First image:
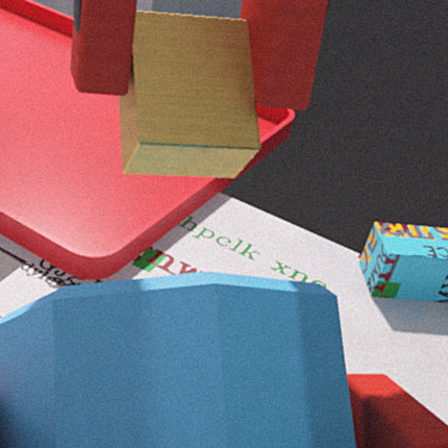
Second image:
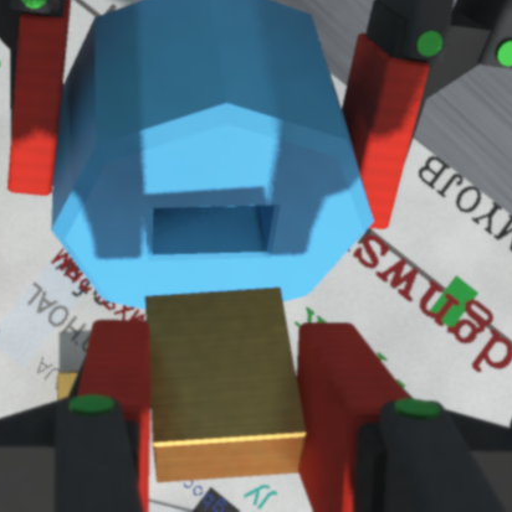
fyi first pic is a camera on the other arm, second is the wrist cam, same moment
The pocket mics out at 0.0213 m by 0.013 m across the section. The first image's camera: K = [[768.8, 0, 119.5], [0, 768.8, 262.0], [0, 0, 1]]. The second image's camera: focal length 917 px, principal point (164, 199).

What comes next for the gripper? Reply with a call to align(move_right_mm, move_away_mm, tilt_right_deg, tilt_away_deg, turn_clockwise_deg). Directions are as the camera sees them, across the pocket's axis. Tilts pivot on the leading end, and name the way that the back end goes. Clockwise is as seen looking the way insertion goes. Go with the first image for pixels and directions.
align(-4.7, 7.5, 0, -2, 4)

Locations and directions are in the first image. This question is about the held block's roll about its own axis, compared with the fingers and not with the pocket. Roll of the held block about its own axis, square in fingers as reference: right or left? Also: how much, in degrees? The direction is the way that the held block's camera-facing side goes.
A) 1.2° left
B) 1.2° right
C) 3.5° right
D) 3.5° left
C
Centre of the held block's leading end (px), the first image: (190, 162)
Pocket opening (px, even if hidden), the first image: (172, 310)
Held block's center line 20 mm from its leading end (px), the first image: (181, 56)
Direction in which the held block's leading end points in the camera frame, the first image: [0.05, 0.96, -0.29]
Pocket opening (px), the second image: (212, 233)
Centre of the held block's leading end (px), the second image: (212, 312)
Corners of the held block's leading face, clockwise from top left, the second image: (144, 294), (280, 285), (275, 329), (148, 338)
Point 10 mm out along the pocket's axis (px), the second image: (217, 277)
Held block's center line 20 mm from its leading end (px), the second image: (225, 431)
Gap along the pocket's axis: 23.3 mm
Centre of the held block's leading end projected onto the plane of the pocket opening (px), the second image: (199, 202)
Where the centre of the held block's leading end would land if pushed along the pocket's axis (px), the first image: (200, 299)
